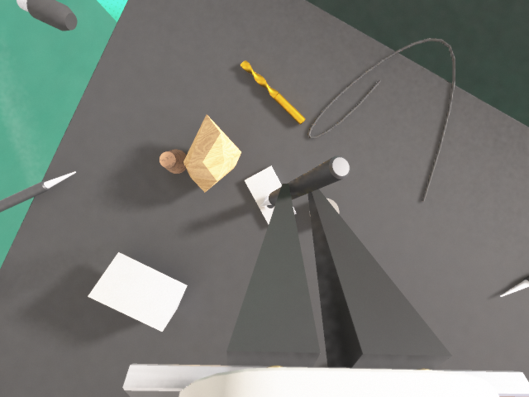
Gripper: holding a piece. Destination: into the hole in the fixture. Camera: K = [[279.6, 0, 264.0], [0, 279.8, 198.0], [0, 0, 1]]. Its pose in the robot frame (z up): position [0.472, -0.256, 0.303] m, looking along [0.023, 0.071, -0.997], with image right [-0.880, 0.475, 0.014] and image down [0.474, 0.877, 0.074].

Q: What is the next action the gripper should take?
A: Swing the piece's back end 17 deg left and 14 deg down in the image, pivoting on its leading end. Shift the piece 8 mm right and 1 mm down in the image. Then guide it straight in.
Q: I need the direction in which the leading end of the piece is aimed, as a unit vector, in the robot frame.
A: [0.38, 0.07, -0.92]
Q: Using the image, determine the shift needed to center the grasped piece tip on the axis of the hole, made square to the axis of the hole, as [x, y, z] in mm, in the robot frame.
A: [-6.1, 5.0, 0.0]
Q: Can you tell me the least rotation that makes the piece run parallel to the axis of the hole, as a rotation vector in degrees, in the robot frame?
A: [-4, 22, 0]
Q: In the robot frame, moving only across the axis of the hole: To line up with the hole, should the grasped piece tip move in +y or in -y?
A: +y
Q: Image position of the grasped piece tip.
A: (261, 205)
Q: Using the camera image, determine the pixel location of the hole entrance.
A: (270, 204)
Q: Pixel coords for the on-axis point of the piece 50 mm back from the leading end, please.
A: (287, 192)
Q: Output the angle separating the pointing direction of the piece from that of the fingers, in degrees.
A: 54 deg
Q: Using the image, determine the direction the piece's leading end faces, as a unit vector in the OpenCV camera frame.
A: [-0.31, 0.17, 0.93]
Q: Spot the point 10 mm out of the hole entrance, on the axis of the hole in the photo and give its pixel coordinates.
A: (271, 205)
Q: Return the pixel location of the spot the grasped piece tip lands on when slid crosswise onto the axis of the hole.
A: (271, 207)
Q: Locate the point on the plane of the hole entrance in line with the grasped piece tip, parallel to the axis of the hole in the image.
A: (261, 202)
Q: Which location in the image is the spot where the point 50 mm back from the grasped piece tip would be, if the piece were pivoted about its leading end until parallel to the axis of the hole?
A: (261, 214)
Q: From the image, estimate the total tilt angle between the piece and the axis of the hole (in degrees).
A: 22 deg
